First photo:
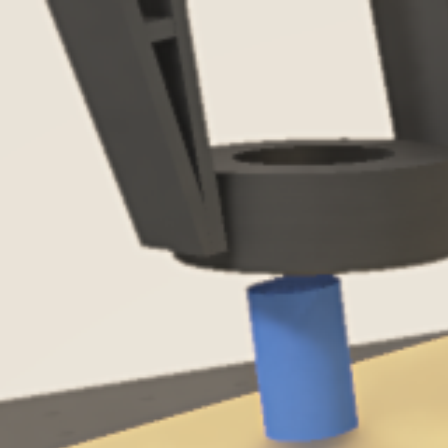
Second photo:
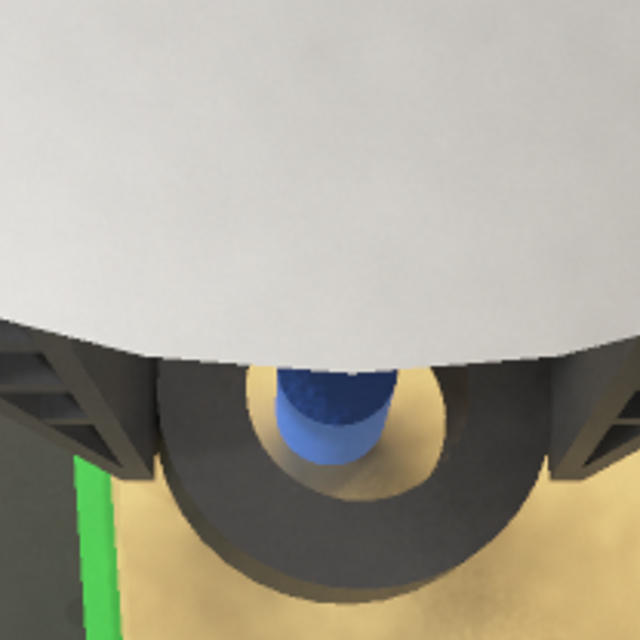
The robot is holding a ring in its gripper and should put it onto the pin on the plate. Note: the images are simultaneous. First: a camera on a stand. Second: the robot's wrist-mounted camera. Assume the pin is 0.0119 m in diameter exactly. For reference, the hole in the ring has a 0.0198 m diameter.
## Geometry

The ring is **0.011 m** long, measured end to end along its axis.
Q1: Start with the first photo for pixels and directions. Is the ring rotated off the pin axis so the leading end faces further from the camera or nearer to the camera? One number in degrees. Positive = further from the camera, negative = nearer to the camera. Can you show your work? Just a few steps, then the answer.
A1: If it were straight, the ring would be seen about 80° from end-on
It's seen about 82° from end-on
Its rear end leans 82 - 80 = 2° further from the camera, so its leading end points nearer to the camera
So: -2
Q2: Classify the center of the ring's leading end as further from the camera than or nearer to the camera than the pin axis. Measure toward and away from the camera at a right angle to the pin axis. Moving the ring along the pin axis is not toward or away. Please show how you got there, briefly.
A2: The first photo: leading end at (318, 252), pin at (293, 284)
The second photo: leading end at (341, 417), pin at (337, 366)
Let g be the gap along the axis, d the offset away from the first photo's camera, and s the offset to the right in the first photo
s ≈ 3.5 mm
In the first photo it looks 3.3 mm out along the axis: 0.98 g + 0.18 d = 3.3
In the second photo it looks -4.7 mm out along the axis: 0.27 g + 0.88 d - 0.4 s = -4.7
Solving: g = 4.3 mm, d = -5.1 mm
So: Nearer
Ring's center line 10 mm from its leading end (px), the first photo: (314, 168)
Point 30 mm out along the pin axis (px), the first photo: (260, 31)
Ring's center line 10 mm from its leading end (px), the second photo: (356, 393)
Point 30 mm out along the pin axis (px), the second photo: (353, 268)
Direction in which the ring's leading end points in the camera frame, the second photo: [-0.12, 0.21, 0.97]
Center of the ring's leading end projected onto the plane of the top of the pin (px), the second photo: (339, 428)
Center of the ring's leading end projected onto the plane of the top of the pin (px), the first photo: (322, 288)
